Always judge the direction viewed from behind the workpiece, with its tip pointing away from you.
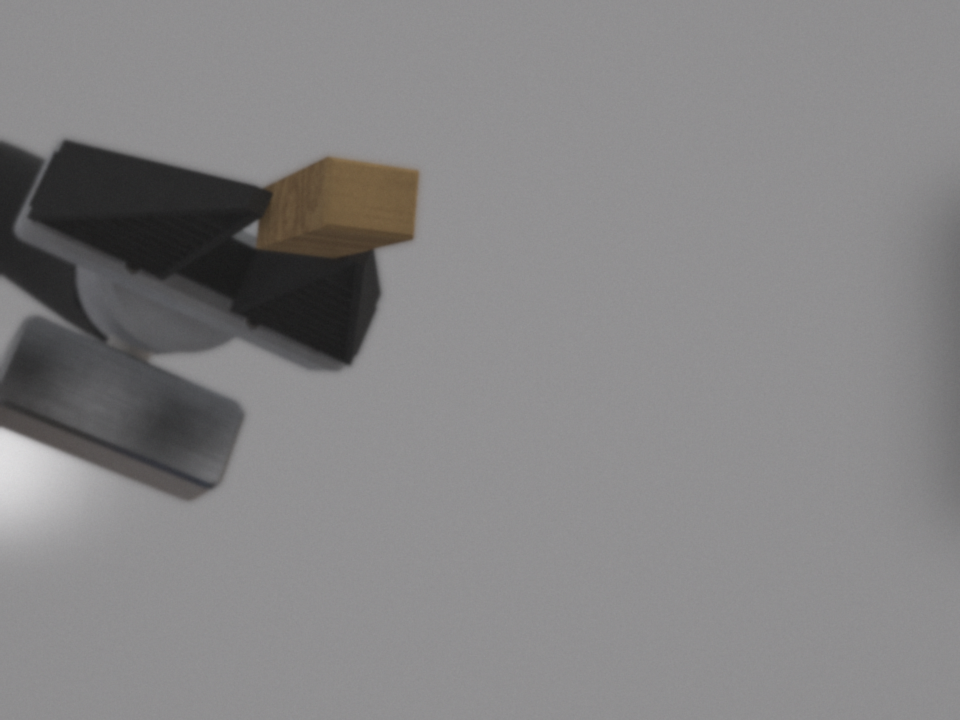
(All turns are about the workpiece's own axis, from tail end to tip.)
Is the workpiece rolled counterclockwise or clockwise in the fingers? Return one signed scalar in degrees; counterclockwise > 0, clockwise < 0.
-19
